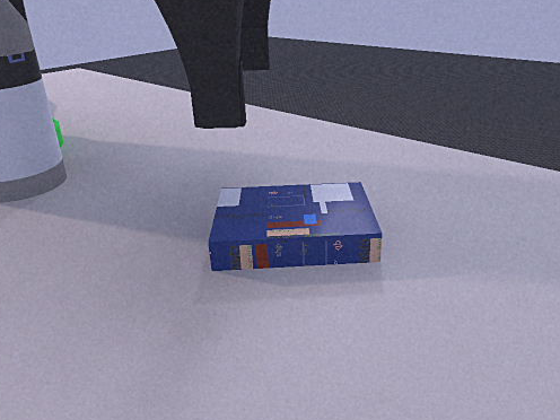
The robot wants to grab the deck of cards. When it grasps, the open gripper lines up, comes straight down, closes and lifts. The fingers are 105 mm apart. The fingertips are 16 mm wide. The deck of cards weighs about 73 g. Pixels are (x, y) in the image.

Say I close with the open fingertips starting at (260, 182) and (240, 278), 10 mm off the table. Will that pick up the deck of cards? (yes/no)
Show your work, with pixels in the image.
Way in: clear.
The fingers overlap it by 8 mm from their tips.
Width at the pads: 61 mm
Once gripped, the pads press on it head-on.
Weight: about 73 g
Center of mass: (294, 221), 24 mm horizontally from the middle of where it's gripped
The pads can hold that.
Answer: yes
